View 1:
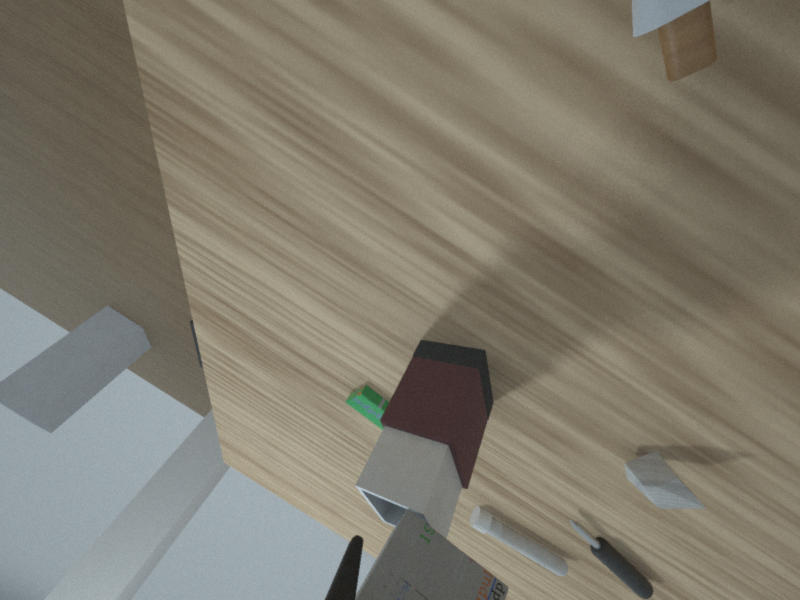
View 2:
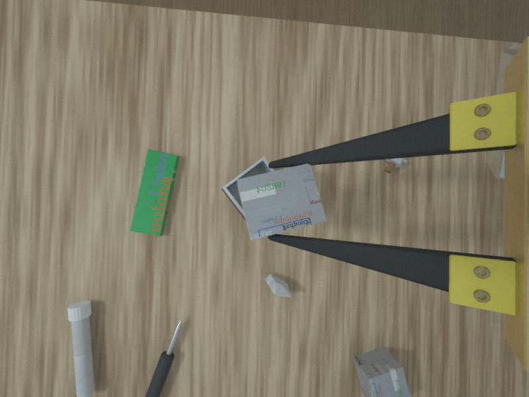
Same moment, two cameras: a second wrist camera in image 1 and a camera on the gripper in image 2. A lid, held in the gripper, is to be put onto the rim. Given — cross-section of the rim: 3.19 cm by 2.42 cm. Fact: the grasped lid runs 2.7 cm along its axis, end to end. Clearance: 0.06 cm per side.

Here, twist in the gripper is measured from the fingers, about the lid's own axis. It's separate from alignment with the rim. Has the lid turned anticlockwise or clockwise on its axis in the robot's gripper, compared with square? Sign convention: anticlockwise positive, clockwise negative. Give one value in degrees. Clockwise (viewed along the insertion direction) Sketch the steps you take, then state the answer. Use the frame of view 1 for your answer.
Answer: Across its leading end, its midline runs from (398, 522) to (485, 590)
Square in the fingers, that would run from (401, 520) to (480, 590)
So it's rolled about 14° anticlockwise
=> 14
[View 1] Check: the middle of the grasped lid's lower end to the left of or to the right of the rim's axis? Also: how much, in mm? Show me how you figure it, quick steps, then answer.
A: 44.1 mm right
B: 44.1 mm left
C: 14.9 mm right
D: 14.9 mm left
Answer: Leading end at (440, 555), rim at (400, 518)
Gap along the axis ≈ 5.1 mm
Pushed straight on, it lands at (445, 536)
Its miss has a component of 49.1 px to the right
Scale that way ≈ 3.29 px/mm
Offset = 49.1 / 3.29 = 14.9 mm
=> C
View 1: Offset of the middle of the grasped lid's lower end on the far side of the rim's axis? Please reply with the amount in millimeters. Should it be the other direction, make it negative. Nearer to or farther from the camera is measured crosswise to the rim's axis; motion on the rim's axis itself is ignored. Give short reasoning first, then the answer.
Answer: Leading end at (440, 555), rim at (400, 518)
Gap along the axis ≈ 5.1 mm
Pushed straight on, it lands at (445, 536)
Its miss has a component of 5.0 px nearer to the camera
Scale that way ≈ 0.71 px/mm
Offset = 5.0 / 0.71 = 7.0 mm
=> -7.0
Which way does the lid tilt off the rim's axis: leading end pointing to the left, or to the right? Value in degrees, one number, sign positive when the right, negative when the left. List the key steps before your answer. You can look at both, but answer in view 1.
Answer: Leading end at (440, 555)
10 mm back along its center line: (423, 591)
If it were straight, that would be at (427, 594)
The difference has a component of 5.7 px to the left
At about 3.85 px/mm, that's 5.7 / 3.85 = 1.5 mm
Its rear end leans asin(1.5 / 10) = 9° that way, so its leading end points to the right
=> 9
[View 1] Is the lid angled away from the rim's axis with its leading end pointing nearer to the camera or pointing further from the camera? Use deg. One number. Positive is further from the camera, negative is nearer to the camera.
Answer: 2
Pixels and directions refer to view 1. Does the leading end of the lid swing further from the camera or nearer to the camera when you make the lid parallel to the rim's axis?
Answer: Nearer
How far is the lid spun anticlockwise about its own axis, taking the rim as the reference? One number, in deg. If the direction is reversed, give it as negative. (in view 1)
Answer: -24
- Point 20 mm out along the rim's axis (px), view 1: (372, 589)
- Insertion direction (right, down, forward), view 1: [0.41, -0.66, 0.63]
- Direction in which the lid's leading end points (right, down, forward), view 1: [0.54, -0.58, 0.61]
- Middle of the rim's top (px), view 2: (255, 187)
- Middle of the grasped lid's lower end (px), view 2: (274, 207)
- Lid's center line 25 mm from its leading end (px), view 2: (281, 200)
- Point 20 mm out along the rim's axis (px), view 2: (257, 185)
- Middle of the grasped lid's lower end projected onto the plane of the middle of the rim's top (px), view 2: (273, 206)
